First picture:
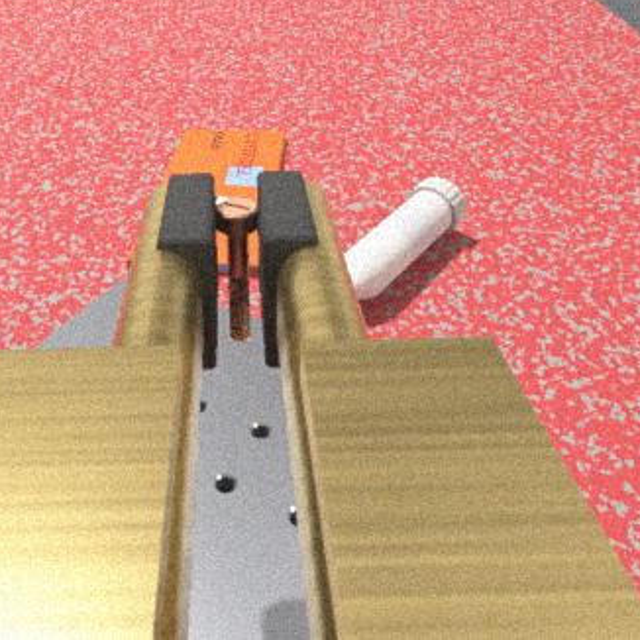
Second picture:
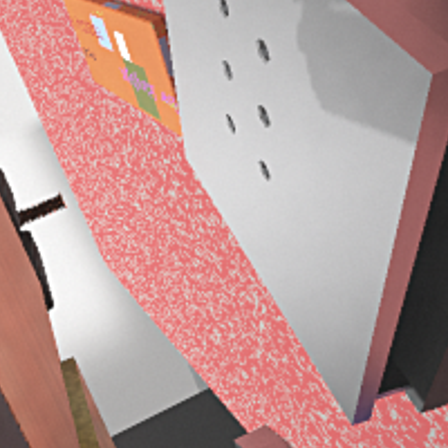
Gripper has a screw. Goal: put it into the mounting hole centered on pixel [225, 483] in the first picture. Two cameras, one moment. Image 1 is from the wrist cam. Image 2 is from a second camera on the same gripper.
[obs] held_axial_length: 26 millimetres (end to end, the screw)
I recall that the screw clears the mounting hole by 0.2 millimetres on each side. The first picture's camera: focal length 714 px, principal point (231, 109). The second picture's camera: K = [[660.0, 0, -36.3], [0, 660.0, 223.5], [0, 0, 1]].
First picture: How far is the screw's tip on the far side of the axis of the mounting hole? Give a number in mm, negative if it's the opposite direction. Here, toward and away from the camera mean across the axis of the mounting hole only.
-11.4
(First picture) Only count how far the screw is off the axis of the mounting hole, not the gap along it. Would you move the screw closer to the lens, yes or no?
No
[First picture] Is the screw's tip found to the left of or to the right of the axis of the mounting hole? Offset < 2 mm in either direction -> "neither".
right
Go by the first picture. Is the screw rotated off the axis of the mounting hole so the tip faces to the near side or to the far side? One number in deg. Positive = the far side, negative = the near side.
0
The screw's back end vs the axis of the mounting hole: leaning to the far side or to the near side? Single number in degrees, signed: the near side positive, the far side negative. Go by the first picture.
0
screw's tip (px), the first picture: (240, 335)
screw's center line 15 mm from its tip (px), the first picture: (238, 264)
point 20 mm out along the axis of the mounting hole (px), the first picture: (225, 409)
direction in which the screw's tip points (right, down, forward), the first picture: [0.03, 0.95, 0.32]
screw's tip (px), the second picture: (63, 200)
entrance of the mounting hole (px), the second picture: (263, 116)
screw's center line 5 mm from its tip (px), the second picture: (41, 209)
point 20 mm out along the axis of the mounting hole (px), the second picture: (174, 150)
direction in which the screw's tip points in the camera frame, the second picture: [0.91, -0.39, -0.15]
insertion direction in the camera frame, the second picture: [0.92, -0.36, -0.14]
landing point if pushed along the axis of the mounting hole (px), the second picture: (284, 115)
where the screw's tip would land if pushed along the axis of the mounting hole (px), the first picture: (237, 528)
